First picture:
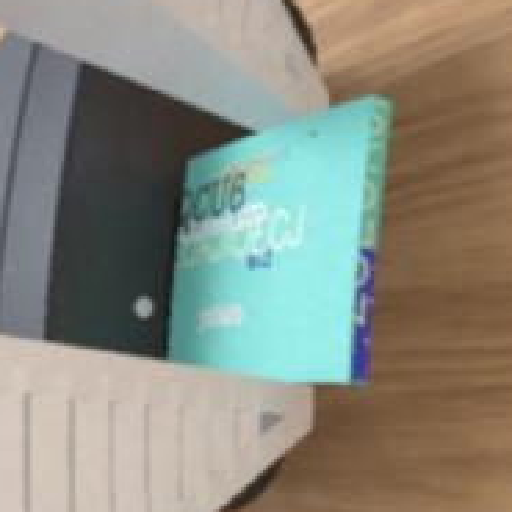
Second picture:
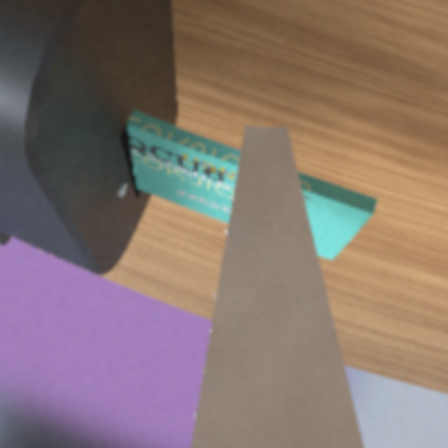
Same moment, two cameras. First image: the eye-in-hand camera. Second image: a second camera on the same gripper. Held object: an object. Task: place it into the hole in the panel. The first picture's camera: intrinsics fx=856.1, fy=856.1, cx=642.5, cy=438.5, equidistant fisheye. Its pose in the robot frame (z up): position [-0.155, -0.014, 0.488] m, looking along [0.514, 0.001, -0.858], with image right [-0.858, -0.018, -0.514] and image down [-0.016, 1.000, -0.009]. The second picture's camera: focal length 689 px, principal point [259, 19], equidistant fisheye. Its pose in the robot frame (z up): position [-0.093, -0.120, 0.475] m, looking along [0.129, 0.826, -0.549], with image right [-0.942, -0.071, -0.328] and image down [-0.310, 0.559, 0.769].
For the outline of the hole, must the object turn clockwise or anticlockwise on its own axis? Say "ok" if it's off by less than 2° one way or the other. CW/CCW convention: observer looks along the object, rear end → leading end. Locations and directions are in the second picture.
ok
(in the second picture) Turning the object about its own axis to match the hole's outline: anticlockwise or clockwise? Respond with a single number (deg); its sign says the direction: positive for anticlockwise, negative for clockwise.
0.0
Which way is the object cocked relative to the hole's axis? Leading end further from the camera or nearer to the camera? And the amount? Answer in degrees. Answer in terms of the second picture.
nearer, 2.2°
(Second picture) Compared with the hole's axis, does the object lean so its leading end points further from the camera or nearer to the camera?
nearer
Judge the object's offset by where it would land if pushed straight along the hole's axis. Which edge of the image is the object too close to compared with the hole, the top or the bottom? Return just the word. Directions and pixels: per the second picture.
top
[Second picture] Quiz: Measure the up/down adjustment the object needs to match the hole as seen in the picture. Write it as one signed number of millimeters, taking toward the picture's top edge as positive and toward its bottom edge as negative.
-1.2 mm
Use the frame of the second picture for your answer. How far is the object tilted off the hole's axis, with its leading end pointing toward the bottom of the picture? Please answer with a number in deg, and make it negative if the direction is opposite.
-0.7
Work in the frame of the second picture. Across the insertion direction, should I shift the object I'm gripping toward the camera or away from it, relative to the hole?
I should shift it away from the camera.
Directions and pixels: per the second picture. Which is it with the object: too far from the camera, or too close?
Too close to the camera, 4.4 mm.
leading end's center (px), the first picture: [182, 269]
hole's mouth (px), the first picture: [179, 311]
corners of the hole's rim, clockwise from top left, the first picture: [177, 197], [200, 202], [186, 427], [162, 427]
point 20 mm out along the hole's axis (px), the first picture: [280, 291]
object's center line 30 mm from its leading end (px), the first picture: [354, 238]
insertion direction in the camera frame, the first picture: [-0.86, -0.02, 0.51]
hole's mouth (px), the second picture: [134, 162]
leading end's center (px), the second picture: [134, 153]
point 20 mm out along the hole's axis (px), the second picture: [264, 210]
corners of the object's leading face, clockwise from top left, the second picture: [133, 109], [141, 176], [136, 187], [126, 123]
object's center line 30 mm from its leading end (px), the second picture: [339, 228]
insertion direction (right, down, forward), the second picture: [-0.94, -0.31, 0.13]
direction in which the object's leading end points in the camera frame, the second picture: [-0.94, -0.33, 0.09]
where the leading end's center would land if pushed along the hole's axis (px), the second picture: [130, 151]
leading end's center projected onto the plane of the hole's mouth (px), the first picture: [180, 270]
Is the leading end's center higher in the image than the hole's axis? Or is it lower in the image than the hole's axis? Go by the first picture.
higher
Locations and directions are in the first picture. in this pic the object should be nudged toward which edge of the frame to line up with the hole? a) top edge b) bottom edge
b
